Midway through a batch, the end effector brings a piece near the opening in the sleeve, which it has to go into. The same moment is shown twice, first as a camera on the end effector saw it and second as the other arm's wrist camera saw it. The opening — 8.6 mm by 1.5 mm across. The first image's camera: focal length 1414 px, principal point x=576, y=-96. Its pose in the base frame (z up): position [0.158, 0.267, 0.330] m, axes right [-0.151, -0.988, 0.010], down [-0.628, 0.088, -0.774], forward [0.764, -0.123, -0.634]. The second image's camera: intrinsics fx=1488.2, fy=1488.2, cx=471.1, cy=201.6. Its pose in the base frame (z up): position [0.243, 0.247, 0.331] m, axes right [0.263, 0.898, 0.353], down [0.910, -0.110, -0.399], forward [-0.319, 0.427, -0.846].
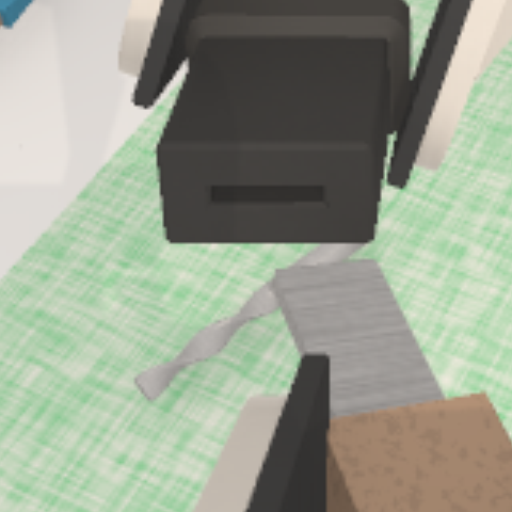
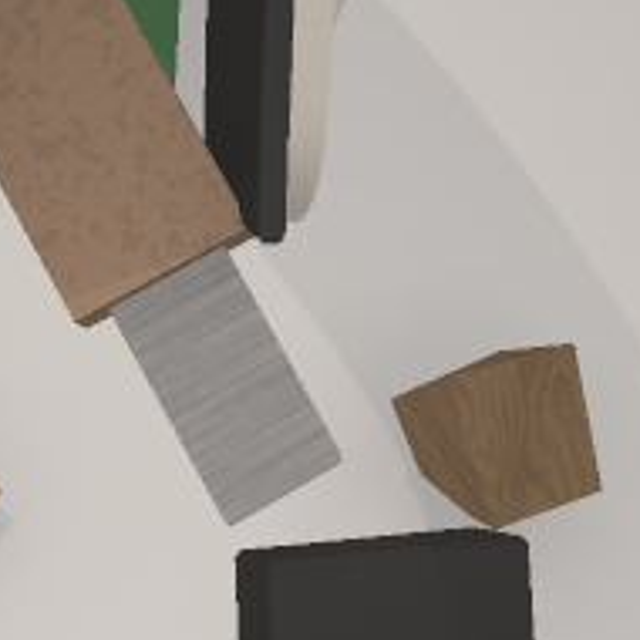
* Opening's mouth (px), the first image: x=266, y=196

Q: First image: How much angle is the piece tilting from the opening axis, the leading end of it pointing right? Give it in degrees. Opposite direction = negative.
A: -26.2

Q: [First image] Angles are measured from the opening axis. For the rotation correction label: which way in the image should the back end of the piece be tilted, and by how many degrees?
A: Left, 26.2°

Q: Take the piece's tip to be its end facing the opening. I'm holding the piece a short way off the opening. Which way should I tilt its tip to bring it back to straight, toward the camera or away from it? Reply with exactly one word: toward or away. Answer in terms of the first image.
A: away
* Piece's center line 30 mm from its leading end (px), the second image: x=65, y=93

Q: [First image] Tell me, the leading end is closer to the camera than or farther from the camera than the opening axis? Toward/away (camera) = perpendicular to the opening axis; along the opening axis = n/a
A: Farther

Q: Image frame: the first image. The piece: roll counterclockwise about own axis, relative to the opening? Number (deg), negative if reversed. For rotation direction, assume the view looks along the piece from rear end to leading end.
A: -15.2

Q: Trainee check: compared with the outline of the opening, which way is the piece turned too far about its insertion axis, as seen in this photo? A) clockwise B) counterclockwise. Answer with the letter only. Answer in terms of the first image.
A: A
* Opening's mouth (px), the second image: x=379, y=542
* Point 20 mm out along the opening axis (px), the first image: x=217, y=379
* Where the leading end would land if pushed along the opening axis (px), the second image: x=289, y=544
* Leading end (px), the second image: x=287, y=494
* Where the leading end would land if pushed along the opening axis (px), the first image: x=328, y=244
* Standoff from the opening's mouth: 3 mm

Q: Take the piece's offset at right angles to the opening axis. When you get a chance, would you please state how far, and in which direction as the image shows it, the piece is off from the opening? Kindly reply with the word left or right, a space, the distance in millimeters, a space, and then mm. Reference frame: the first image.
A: right 5 mm

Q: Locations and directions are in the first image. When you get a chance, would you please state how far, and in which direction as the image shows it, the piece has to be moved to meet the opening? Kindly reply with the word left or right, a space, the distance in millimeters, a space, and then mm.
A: left 5 mm

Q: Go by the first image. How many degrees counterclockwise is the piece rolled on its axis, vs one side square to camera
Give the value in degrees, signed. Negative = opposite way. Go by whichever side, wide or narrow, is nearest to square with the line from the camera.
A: -30.0
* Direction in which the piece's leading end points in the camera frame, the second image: [0.50, 0.86, -0.10]

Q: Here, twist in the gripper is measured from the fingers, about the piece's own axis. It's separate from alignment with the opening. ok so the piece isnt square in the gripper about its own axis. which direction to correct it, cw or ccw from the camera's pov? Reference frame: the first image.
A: ccw

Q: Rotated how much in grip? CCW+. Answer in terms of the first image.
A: -17.4°
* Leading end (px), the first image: x=323, y=269
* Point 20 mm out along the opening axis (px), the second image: x=362, y=222
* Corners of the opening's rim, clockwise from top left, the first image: x=209, y=188, x=322, y=188, x=322, y=204, x=211, y=205

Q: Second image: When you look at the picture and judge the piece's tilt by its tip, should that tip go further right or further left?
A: The tip should go further left.

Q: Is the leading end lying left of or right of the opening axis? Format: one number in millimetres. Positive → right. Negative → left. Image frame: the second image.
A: -6

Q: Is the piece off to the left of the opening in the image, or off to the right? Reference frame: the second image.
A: It's off to the left.
